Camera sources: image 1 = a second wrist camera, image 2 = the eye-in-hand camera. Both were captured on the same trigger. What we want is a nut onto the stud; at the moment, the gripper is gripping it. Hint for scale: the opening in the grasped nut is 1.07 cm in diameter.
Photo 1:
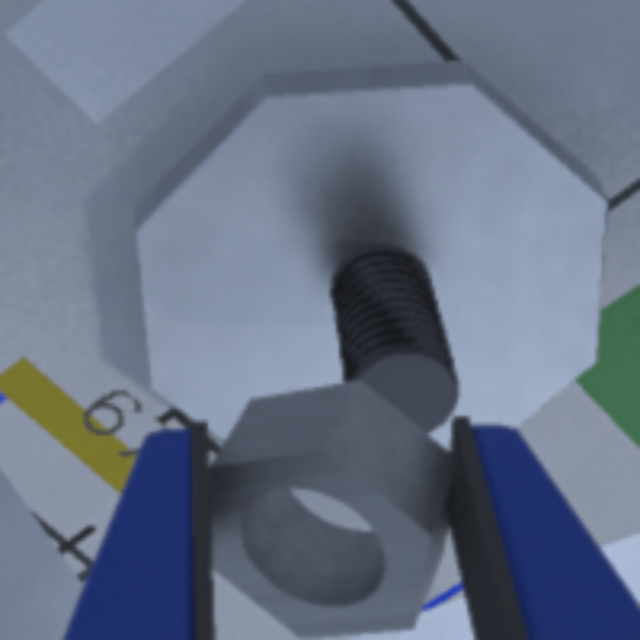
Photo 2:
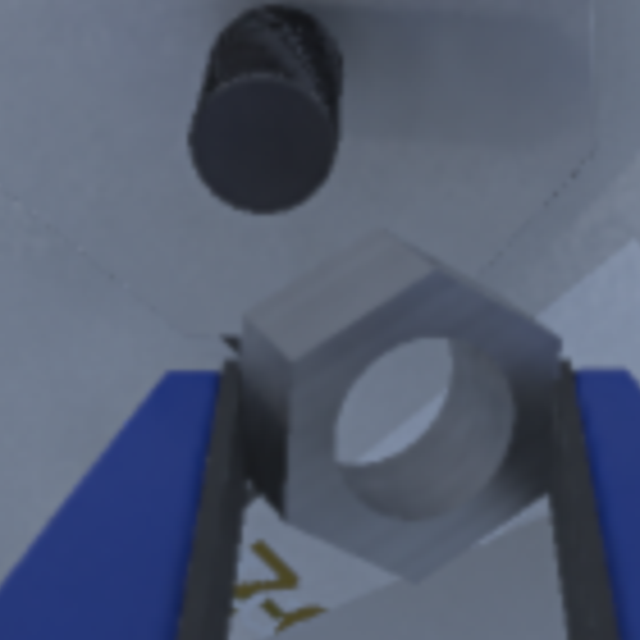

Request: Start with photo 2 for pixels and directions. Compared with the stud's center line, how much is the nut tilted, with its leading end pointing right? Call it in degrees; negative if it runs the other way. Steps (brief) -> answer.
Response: Leading end at (367, 377)
10 mm back along its center line: (436, 439)
If it were straight, that would be at (365, 452)
The difference has a component of 69.7 px right
At about 18.42 px/mm, that's 69.7 / 18.42 = 3.8 mm
Its rear end leans asin(3.8 / 10) = 22° that way, so its leading end points left
Answer: -22
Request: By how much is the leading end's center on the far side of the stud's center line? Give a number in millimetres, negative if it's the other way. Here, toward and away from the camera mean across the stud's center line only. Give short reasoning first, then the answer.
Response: Photo 2: leading end at (367, 377), stud at (262, 146)
Photo 1: leading end at (348, 474), stud at (404, 397)
Let g be the gap along the axis, d the offset away from photo 2's camera, and s the offset to the right in photo 2
s ≈ 7.7 mm
In photo 2 it looks 12.2 mm out along the axis: 0.32 g + 0.95 d - 0.07 s = 12.2
In photo 1 it looks 4.8 mm out along the axis: 0.6 g - 0.76 d - 0.25 s = 4.8
Solving: g = 19.8 mm, d = 6.8 mm
Answer: 6.8
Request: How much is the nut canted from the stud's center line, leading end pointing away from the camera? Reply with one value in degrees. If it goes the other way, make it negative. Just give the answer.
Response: 5
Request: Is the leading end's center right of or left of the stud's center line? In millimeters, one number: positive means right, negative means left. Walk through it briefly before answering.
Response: Leading end at (367, 377), stud at (262, 146)
Gap along the axis ≈ 20.0 mm
Pushed straight on, it lands at (371, 254)
Its miss has a component of 117.6 px right
Scale that way ≈ 15.24 px/mm
Offset = 117.6 / 15.24 = 7.7 mm
Answer: 7.7
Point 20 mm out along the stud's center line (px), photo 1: (436, 550)
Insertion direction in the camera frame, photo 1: [0.00, -0.52, 0.85]
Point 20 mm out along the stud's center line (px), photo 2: (244, 256)
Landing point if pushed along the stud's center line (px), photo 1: (326, 326)
